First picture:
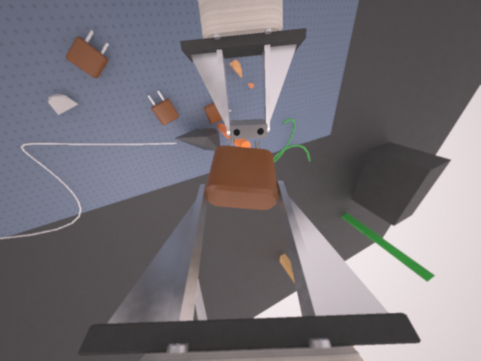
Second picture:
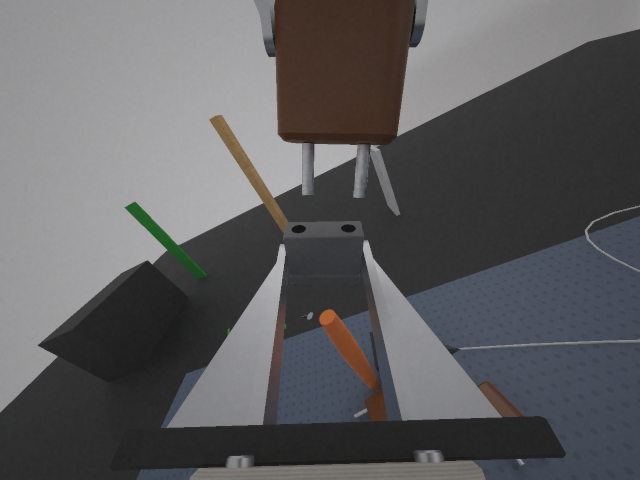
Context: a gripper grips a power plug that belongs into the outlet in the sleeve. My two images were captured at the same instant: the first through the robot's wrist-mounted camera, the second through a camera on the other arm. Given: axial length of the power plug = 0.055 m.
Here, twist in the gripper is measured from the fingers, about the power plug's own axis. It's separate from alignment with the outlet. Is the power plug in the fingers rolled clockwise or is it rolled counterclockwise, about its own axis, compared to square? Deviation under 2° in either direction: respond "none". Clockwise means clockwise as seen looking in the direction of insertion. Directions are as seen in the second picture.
clockwise
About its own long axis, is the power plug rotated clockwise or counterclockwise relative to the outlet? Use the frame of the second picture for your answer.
clockwise
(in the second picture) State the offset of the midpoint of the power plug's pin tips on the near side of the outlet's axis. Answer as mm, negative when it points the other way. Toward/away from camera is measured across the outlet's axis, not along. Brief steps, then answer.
The second picture: tip at (333, 197), outlet at (323, 228)
The first picture: tip at (244, 141), outlet at (248, 132)
Let g be the gap along the axis, d the offset away from the second picture's camera, and s the offset to the right in the second picture
s ≈ 3.8 mm
In the second picture it looks 11.4 mm out along the axis: 0.83 g + 0.56 d - 0.02 s = 11.4
In the first picture it looks 5.6 mm out along the axis: 0.23 g + 0.96 d - 0.18 s = 5.6
Solving: g = 11.2 mm, d = 3.9 mm
Final answer: -3.9
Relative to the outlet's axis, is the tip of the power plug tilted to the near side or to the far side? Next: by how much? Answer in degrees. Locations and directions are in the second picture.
near side, 18°
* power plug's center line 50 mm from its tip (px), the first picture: (241, 193)
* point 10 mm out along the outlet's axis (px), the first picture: (249, 135)
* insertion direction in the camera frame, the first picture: [0.00, -0.49, 0.87]
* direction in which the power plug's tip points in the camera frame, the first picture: [0.05, -0.73, 0.68]
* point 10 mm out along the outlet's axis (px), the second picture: (322, 205)
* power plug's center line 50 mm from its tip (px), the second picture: (342, 24)
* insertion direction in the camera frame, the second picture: [0.04, 0.80, 0.60]
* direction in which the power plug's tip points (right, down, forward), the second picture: [-0.03, 0.94, 0.33]
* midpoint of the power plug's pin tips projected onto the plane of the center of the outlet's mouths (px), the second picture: (333, 222)
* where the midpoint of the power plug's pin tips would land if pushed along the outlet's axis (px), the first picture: (244, 137)
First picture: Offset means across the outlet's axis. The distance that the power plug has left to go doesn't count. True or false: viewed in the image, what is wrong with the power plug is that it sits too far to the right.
False
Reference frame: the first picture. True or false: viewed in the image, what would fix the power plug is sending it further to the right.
True
